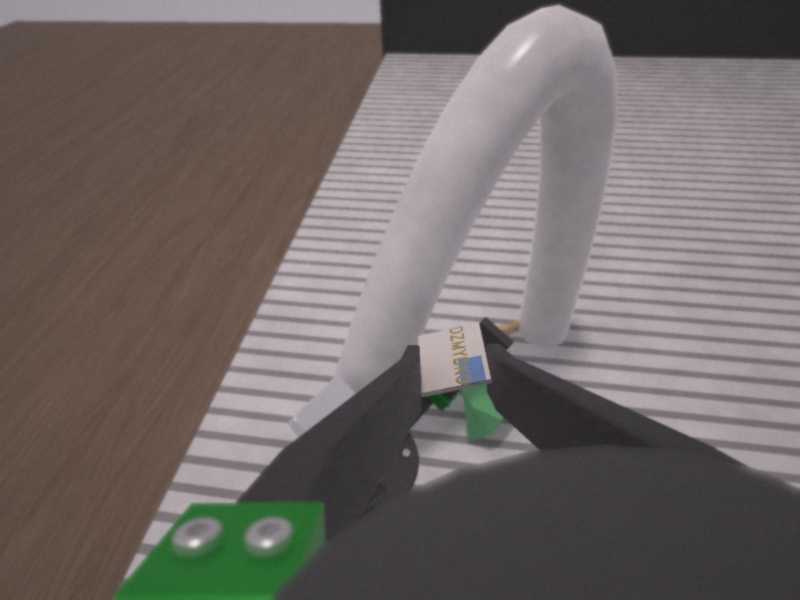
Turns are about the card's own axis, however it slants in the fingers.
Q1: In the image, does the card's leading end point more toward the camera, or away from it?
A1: away
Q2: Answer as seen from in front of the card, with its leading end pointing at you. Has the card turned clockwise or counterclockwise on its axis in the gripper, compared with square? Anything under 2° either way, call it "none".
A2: clockwise
